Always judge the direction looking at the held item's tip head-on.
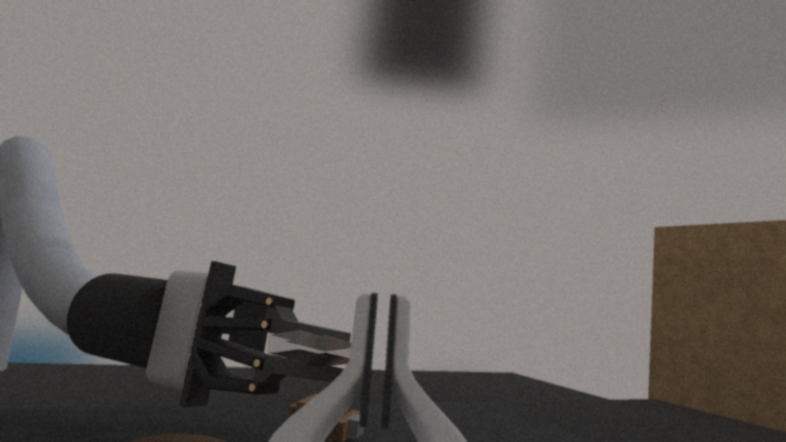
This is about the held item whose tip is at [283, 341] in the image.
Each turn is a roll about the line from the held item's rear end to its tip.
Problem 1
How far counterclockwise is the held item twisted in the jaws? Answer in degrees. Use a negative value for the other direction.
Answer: 14.8
